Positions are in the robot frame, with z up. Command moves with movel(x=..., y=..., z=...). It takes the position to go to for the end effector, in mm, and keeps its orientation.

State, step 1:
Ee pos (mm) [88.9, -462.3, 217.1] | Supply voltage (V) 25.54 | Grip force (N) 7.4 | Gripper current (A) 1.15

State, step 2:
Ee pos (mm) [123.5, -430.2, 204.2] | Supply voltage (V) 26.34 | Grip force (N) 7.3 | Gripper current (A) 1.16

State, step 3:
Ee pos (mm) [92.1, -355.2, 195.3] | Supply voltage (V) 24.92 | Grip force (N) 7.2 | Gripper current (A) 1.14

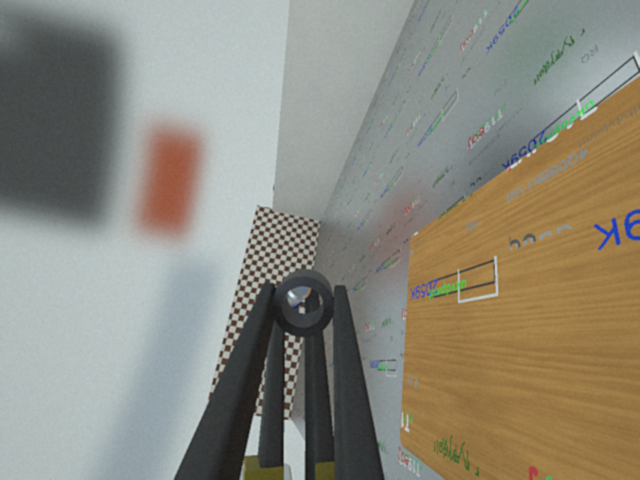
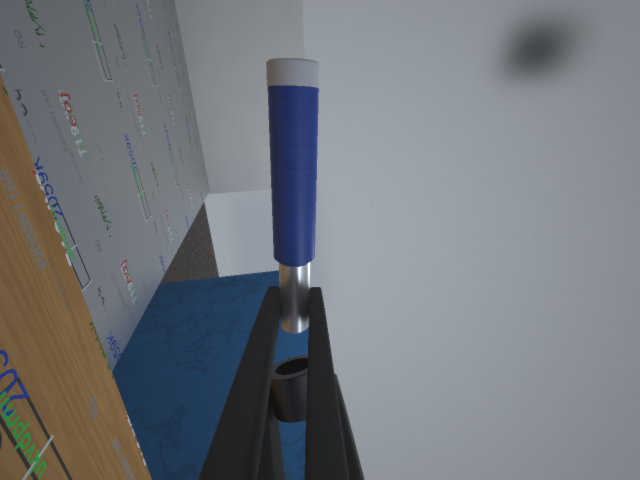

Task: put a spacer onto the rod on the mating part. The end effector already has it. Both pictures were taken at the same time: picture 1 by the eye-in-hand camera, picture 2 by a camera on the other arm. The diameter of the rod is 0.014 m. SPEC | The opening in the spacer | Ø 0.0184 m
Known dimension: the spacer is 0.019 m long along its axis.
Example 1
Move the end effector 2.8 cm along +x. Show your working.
Now at [92.1, -355.2, 195.3]
Move by [28.0, 0.0, 0.0]
x: 92.1 + 28.0 = 120.1
y: -355.2 + 0.0 = -355.2
z: 195.3 + 0.0 = 195.3
So: movel(x=120.1, y=-355.2, z=195.3)
